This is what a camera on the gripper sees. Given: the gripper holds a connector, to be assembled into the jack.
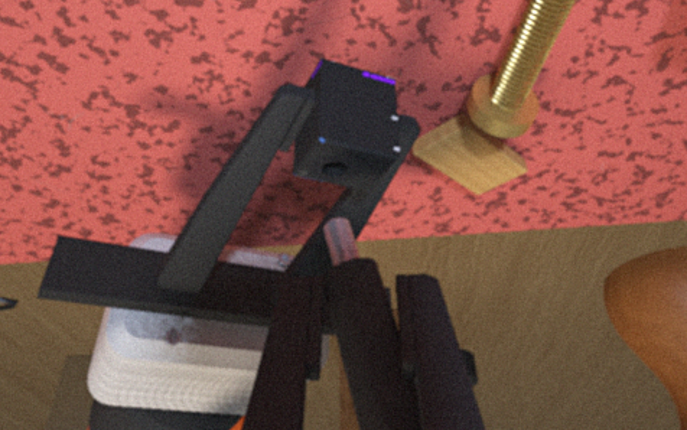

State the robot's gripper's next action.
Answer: Swing the connector's back end 15 deg left, pivoting on its leading end. Move the connector 1.8 mm towards the camera. Then guide it straight in.
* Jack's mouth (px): (334, 169)
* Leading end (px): (335, 222)
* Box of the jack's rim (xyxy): [321, 161, 347, 175]
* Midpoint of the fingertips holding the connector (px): (360, 281)
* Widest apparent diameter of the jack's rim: 26 px
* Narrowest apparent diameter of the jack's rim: 14 px
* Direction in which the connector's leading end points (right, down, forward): [-0.28, -0.70, 0.66]
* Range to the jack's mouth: 12.9 cm
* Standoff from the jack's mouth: 11.6 mm
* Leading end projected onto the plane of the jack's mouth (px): (335, 173)
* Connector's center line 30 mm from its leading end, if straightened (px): (333, 383)
